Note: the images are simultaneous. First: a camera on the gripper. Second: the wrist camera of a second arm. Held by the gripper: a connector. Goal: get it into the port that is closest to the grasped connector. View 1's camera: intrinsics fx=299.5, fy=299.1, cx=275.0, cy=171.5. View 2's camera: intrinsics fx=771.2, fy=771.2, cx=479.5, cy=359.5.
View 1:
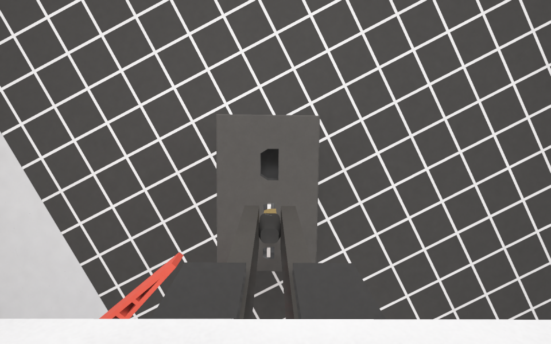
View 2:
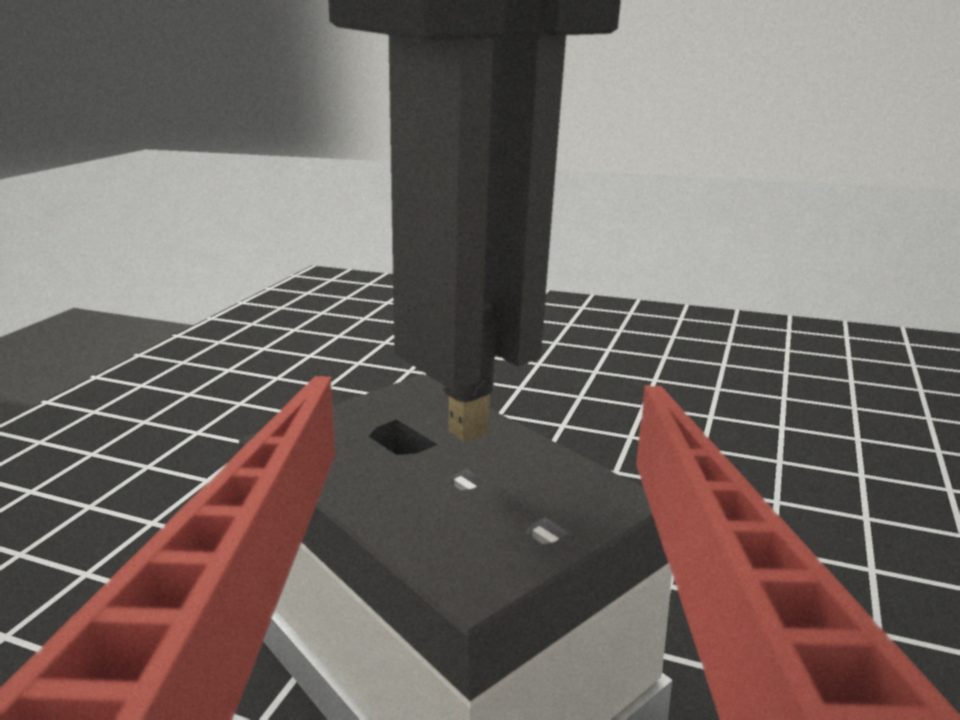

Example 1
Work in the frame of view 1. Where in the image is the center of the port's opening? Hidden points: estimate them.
(269, 209)
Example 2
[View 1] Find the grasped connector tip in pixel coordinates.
(269, 214)
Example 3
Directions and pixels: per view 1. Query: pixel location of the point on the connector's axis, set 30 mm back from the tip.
(269, 232)
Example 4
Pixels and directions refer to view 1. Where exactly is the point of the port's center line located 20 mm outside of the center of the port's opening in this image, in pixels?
(268, 216)
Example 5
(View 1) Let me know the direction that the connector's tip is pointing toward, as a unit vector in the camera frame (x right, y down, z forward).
[-0.02, -0.17, 0.99]
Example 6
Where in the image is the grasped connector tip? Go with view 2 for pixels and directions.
(466, 431)
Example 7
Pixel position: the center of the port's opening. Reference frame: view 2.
(465, 480)
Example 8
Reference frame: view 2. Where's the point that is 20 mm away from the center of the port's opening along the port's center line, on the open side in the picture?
(463, 412)
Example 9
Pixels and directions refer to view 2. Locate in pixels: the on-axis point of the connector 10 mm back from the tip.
(467, 397)
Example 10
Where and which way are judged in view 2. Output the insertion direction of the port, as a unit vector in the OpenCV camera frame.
[0.02, 0.91, 0.40]
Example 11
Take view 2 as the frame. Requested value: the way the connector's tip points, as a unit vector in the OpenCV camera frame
[-0.03, 0.89, 0.46]
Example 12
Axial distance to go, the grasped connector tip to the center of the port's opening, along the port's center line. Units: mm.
14.2 mm
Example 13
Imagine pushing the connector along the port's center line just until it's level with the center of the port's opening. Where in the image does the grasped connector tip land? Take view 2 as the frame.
(468, 479)
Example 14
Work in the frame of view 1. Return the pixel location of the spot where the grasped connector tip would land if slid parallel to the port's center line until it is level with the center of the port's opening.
(270, 209)
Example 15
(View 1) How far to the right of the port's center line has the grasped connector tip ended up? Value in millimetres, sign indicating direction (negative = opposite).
+0.7
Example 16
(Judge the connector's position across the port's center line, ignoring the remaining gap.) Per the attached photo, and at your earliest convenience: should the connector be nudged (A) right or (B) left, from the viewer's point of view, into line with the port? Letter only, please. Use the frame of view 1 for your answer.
B
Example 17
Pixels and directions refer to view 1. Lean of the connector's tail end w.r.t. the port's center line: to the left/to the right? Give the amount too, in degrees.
0 degrees
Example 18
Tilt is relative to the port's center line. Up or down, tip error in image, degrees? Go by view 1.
Up 4°
